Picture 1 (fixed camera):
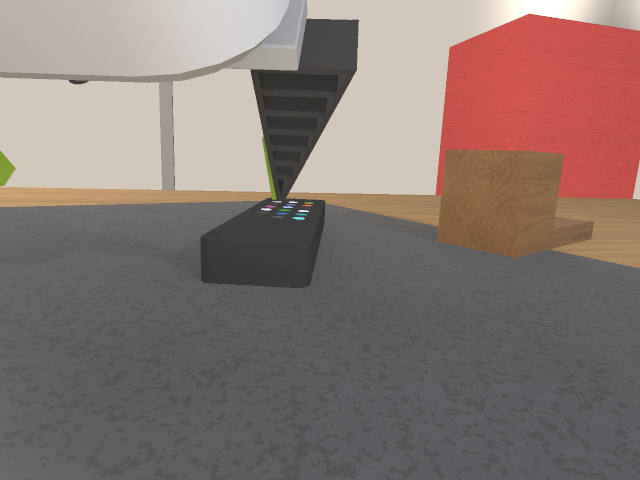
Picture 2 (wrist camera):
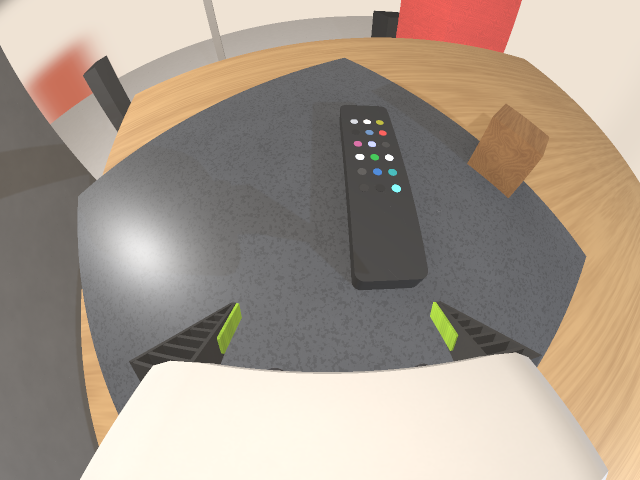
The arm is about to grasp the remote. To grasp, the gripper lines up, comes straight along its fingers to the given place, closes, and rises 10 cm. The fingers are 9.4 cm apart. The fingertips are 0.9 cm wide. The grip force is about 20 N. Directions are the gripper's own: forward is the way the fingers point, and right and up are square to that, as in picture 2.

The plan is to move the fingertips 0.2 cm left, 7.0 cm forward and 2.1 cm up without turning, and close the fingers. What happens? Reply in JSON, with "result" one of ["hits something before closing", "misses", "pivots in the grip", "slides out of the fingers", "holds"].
{"result": "hits something before closing"}
